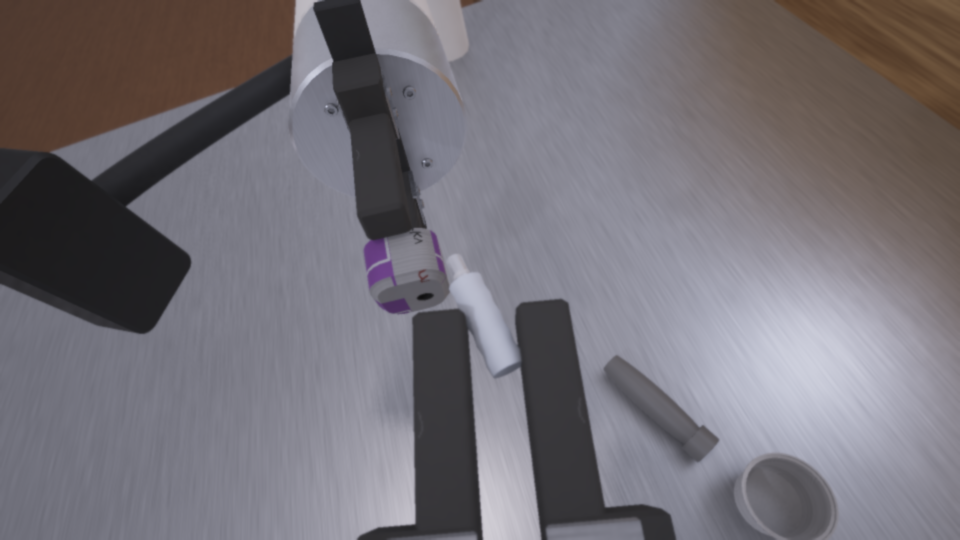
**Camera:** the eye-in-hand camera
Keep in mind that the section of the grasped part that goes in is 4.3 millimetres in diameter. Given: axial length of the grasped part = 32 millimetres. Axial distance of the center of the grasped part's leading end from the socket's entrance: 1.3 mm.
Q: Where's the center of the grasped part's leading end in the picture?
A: (453,258)

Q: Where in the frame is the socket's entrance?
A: (425,296)

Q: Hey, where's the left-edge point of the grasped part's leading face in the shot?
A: (445,261)

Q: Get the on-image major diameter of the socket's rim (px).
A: 16

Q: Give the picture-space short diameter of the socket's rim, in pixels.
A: 6

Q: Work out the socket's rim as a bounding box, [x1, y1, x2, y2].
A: [417, 293, 433, 300]

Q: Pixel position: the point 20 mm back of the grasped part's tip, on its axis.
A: (486,324)

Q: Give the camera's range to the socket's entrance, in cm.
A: 13.4 cm

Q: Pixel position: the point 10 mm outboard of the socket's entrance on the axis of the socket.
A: (431,327)

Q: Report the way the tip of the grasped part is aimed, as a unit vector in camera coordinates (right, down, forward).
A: [-0.42, -0.80, 0.42]

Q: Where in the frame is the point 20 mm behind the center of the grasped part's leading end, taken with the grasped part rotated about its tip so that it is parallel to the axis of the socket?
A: (470,330)

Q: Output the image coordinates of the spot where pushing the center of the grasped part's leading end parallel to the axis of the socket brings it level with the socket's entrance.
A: (452,254)

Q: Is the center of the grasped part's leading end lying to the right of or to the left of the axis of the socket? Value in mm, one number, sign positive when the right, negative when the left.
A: 10

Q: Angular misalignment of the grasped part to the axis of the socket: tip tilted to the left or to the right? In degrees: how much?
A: 11° left

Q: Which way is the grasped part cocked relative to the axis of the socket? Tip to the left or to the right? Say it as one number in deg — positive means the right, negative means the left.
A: -11

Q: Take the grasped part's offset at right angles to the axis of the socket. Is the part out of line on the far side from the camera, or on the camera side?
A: On the camera side, 23 mm.
